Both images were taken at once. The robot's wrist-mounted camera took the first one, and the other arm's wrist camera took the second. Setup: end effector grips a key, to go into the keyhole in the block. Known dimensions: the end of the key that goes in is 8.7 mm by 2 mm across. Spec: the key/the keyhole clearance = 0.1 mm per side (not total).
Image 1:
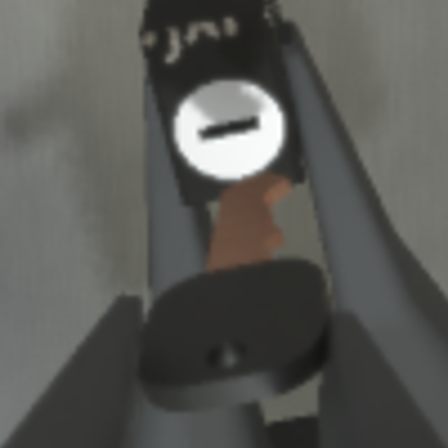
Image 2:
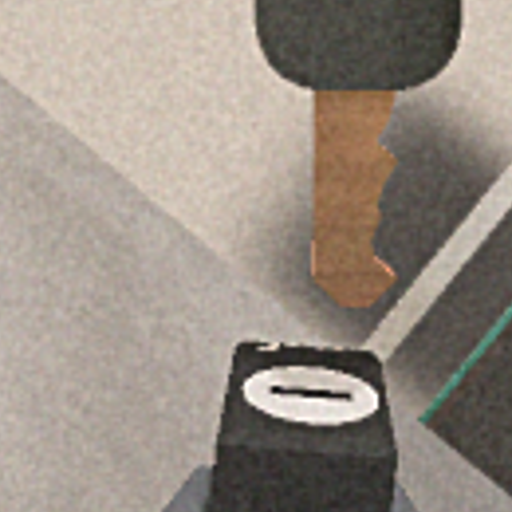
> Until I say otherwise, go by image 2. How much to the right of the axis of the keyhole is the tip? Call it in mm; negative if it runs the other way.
3.5

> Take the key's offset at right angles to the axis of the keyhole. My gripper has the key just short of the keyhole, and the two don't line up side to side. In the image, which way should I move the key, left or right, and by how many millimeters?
Left, 3.5 mm

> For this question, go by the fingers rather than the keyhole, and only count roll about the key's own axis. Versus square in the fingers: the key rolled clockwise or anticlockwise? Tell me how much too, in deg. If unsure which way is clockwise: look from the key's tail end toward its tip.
20° anticlockwise

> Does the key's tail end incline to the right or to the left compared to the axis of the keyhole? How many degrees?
6° left

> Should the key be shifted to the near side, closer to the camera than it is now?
No
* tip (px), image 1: (258, 180)
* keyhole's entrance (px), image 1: (229, 129)
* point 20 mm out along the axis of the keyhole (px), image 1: (228, 199)
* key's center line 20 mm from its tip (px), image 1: (245, 265)
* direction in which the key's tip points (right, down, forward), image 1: [0.07, -0.34, 0.94]
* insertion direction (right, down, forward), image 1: [-0.03, -0.32, 0.95]
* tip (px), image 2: (354, 304)
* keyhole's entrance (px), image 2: (311, 393)
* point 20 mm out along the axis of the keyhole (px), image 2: (330, 214)
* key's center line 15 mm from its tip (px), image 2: (356, 161)
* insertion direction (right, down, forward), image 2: [-0.11, 0.97, 0.21]
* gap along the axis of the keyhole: 11.4 mm
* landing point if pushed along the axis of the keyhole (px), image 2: (342, 406)
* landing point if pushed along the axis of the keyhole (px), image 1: (257, 142)

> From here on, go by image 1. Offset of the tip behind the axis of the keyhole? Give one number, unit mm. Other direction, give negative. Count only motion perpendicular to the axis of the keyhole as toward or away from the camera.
2.0
